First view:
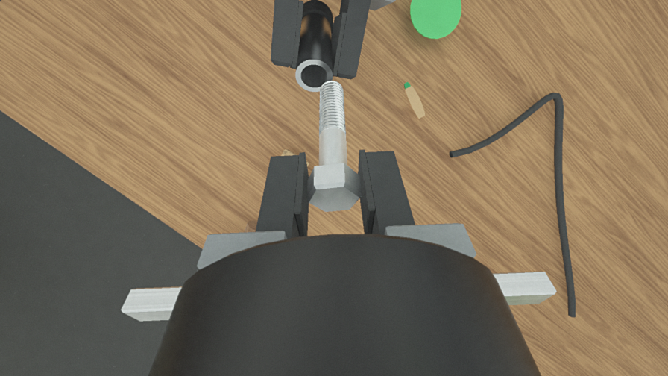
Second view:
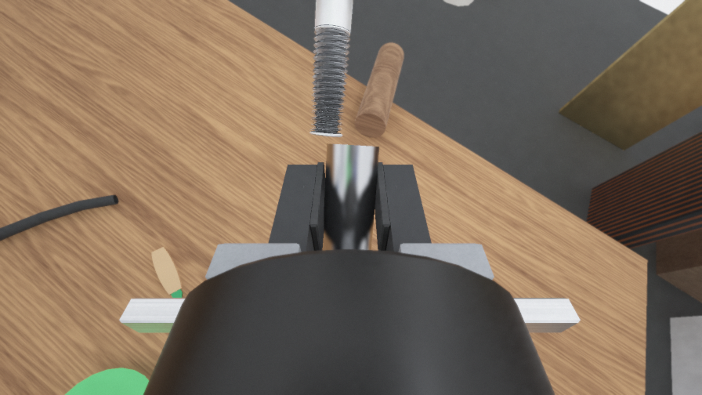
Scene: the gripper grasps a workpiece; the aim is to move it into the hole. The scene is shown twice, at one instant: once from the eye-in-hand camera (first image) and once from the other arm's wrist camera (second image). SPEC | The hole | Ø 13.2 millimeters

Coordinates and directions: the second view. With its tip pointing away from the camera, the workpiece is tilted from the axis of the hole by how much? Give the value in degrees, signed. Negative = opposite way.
+4
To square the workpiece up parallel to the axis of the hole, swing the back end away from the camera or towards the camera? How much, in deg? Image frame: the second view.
4 deg away
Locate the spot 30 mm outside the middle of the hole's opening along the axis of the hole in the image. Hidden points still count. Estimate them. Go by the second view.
(358, 51)
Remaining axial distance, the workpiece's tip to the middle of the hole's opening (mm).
2.8 mm
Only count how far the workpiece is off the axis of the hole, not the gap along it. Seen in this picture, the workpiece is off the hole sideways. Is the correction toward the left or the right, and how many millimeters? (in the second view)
Toward the right, 9.6 mm
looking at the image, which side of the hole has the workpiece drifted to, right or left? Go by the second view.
left
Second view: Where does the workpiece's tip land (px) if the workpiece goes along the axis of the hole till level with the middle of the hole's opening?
(325, 143)
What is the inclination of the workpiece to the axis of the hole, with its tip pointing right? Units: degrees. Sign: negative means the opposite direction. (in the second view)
-1
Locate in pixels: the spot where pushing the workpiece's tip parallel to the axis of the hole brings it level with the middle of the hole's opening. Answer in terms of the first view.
(331, 86)
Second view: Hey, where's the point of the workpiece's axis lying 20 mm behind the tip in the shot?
(329, 74)
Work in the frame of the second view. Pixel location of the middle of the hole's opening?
(353, 145)
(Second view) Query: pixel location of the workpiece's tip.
(326, 135)
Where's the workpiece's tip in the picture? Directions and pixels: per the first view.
(331, 90)
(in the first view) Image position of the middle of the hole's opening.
(314, 76)
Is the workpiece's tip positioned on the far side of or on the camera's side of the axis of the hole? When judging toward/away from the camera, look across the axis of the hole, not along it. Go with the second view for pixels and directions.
Far side
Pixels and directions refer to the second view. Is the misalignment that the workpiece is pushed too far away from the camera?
Yes
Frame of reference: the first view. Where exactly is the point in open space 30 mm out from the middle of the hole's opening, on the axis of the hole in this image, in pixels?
(313, 122)
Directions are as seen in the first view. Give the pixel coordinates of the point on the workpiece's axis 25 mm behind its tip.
(332, 124)
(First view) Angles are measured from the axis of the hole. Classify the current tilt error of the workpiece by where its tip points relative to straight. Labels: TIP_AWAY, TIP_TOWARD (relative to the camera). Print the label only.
TIP_AWAY
